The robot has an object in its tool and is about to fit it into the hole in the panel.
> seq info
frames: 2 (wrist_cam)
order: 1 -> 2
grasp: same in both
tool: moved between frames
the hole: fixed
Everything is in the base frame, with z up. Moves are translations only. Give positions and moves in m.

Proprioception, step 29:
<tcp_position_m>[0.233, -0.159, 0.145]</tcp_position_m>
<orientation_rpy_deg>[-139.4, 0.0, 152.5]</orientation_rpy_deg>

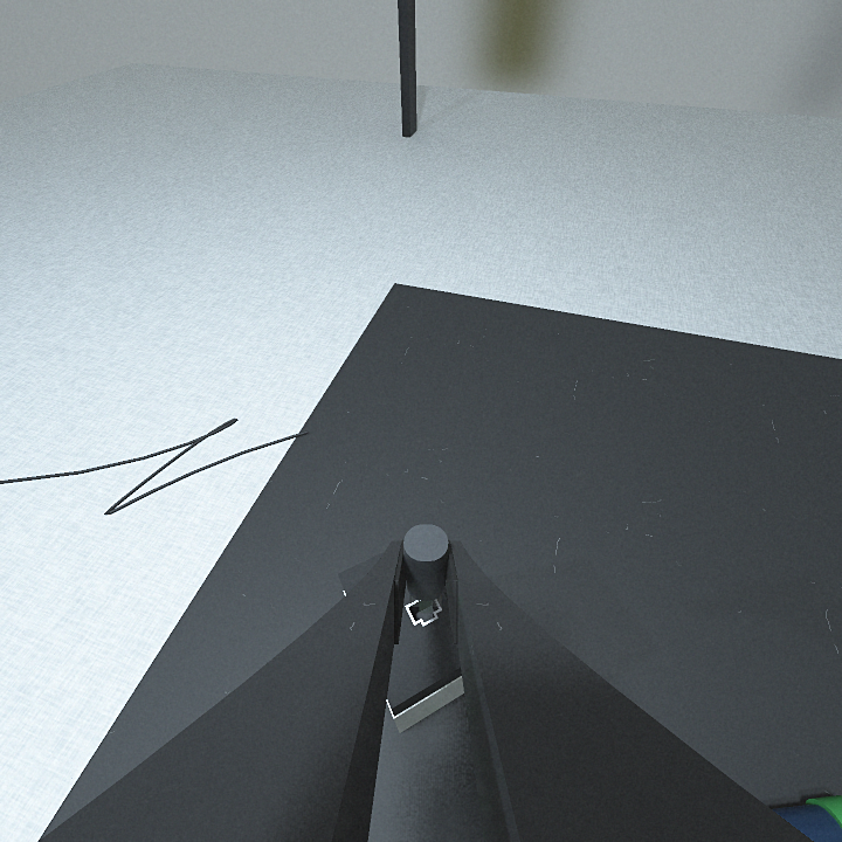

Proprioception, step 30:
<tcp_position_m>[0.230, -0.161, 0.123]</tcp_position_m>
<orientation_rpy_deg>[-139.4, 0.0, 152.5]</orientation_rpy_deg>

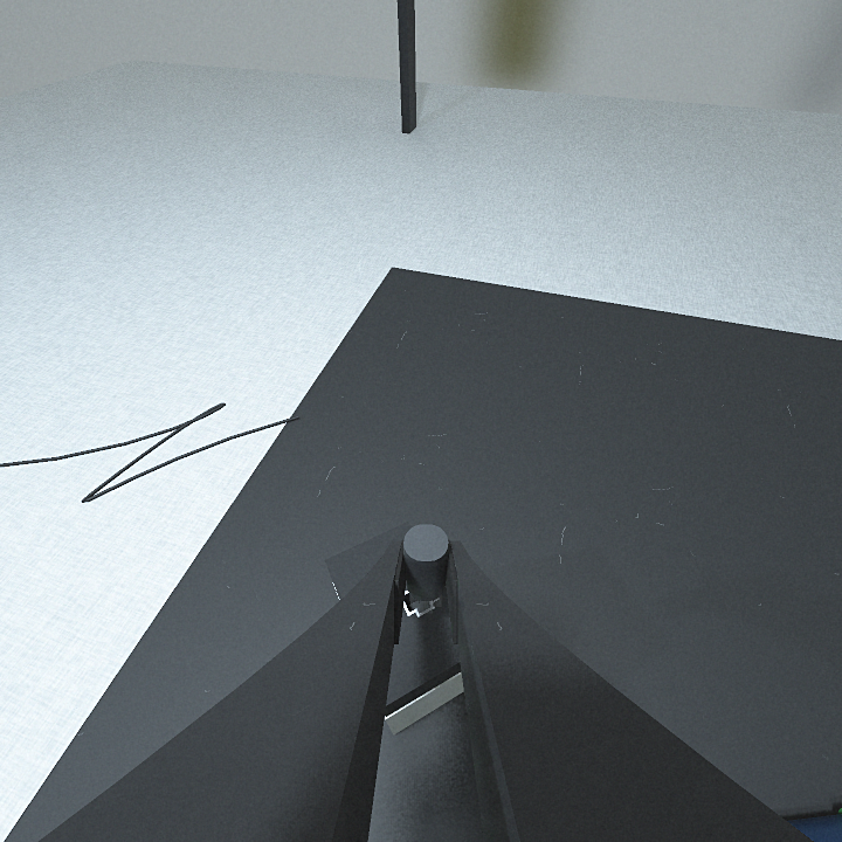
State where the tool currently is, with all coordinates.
[0.230, -0.161, 0.123]
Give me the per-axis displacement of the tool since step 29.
[-0.003, -0.002, -0.022]
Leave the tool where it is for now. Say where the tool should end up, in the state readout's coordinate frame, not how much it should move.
[0.230, -0.161, 0.123]
